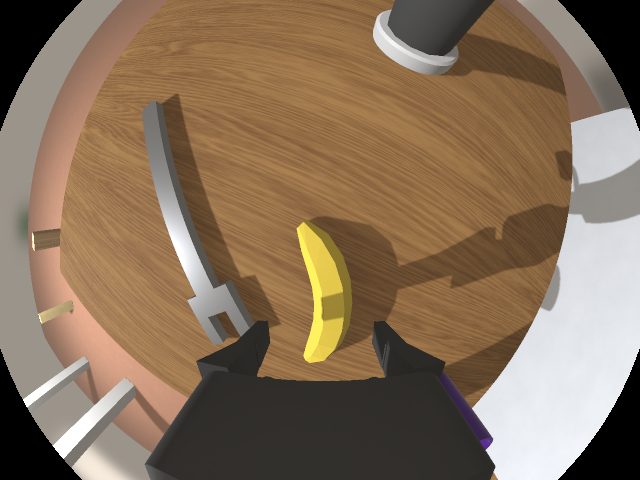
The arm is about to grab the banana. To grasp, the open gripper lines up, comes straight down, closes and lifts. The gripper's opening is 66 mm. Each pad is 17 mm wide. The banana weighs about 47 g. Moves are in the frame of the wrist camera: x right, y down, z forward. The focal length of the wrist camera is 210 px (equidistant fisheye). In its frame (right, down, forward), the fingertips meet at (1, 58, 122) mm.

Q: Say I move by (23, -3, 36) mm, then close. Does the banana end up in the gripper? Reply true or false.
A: true
